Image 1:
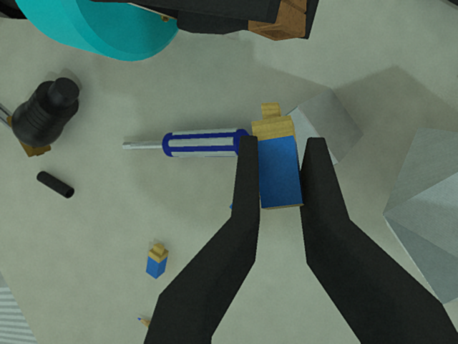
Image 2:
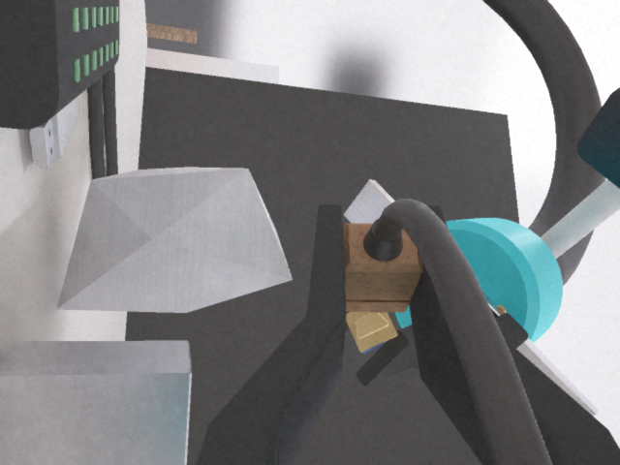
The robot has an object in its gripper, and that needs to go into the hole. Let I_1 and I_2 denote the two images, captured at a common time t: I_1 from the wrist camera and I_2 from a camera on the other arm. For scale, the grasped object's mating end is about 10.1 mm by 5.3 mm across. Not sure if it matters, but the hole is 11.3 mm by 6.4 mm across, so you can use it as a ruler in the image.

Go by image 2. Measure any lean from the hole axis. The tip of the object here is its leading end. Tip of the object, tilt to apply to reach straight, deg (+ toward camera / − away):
-17°

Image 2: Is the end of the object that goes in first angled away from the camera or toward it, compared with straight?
toward

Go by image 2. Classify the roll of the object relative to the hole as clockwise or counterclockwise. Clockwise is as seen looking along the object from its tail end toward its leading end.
clockwise

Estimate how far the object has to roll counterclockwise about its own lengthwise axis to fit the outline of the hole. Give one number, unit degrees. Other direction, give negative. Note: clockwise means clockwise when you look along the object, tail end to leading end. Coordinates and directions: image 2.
23

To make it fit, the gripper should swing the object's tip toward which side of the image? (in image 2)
Right

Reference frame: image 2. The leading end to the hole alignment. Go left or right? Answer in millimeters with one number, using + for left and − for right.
1.7

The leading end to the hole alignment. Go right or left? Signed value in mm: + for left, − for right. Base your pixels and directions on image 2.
1.7

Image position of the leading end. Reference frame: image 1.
x=271, y=106

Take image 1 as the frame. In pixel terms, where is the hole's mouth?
x=277, y=33

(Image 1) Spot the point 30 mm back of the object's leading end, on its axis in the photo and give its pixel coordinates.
x=283, y=200

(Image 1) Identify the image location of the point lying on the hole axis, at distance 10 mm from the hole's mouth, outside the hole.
x=275, y=66

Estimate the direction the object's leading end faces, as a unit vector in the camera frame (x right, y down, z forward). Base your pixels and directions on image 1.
[-0.10, -0.98, 0.16]

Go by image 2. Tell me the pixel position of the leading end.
x=369, y=323

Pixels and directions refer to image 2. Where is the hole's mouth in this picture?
x=371, y=290

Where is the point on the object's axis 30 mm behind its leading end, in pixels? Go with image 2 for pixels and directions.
x=372, y=330

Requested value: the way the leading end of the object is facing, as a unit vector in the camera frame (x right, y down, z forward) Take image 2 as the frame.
[-0.15, -0.26, -0.95]

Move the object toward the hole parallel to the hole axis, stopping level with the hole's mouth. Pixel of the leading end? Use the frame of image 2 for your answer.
x=378, y=291

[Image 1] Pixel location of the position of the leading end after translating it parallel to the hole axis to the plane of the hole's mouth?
x=274, y=32

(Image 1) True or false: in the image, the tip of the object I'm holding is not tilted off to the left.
False

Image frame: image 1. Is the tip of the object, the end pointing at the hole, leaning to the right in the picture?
No

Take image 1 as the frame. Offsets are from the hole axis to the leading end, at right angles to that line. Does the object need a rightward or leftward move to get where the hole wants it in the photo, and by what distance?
Rightward, 1.0 mm

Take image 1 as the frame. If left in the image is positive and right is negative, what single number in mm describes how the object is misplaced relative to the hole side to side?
+1.0 mm
